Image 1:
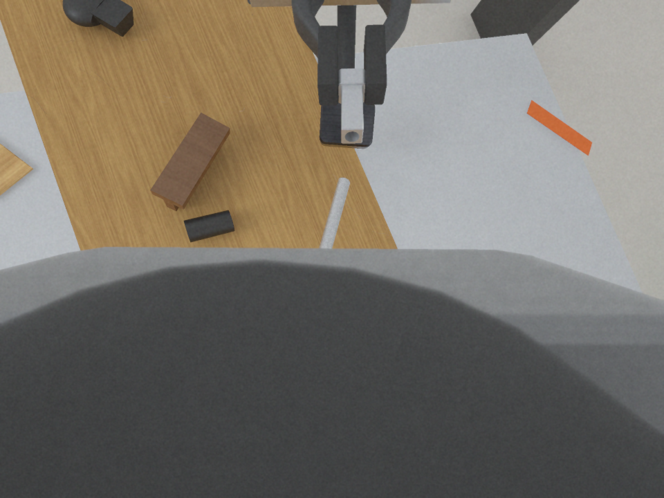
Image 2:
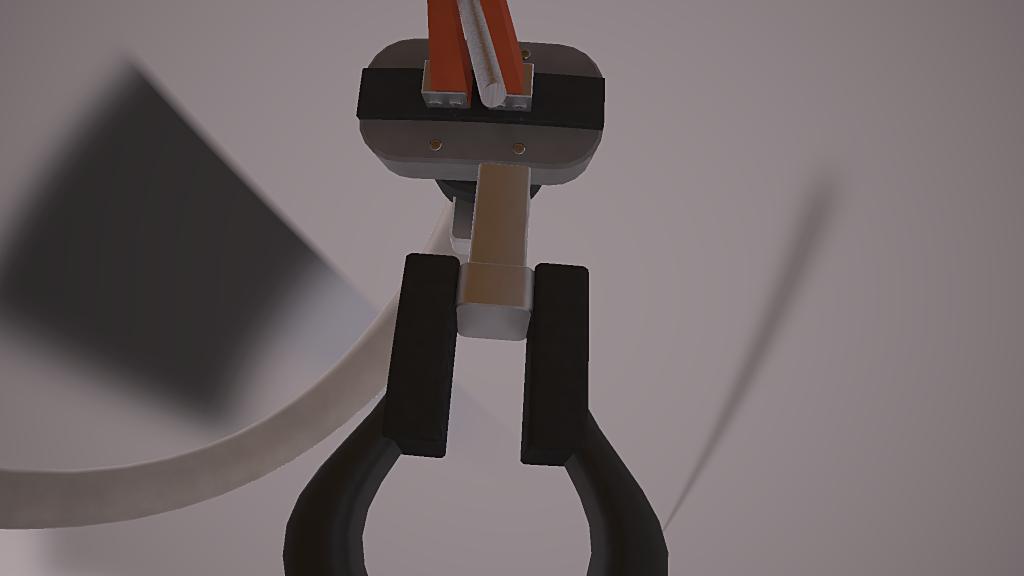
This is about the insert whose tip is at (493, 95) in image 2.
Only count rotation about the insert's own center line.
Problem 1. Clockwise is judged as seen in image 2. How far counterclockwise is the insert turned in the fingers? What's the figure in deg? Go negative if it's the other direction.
-4
